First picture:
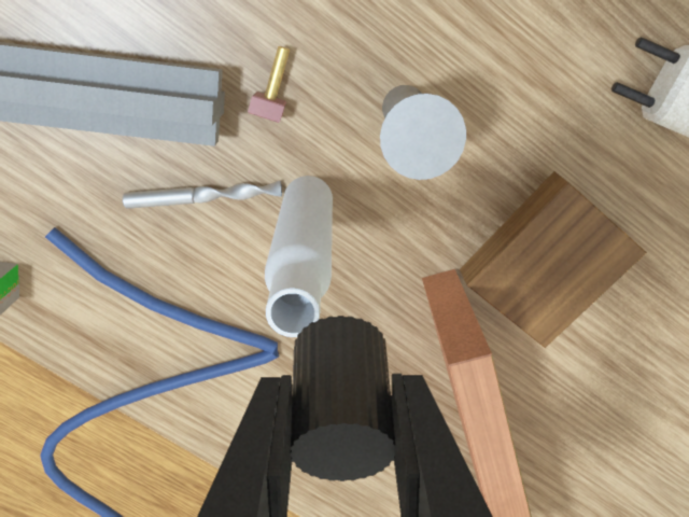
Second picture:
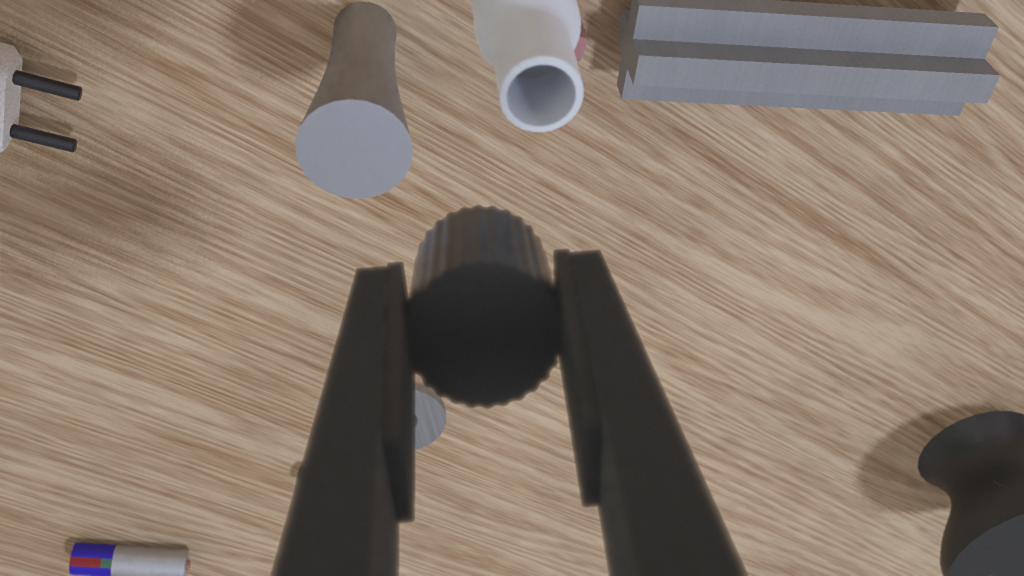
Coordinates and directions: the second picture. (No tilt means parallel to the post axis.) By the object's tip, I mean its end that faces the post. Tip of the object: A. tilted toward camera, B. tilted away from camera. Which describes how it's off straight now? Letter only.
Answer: B
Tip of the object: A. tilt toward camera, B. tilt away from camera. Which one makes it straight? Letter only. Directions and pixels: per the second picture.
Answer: A
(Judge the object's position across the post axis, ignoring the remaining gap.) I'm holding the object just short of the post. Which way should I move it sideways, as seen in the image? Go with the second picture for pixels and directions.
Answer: Right.
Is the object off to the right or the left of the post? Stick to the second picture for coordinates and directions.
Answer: It's off to the left.
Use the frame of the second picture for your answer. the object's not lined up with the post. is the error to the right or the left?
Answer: to the left
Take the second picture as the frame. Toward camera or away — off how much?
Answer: 8 mm away from the camera.
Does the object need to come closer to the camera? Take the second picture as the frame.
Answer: Yes.
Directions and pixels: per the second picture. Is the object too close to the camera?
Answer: No.
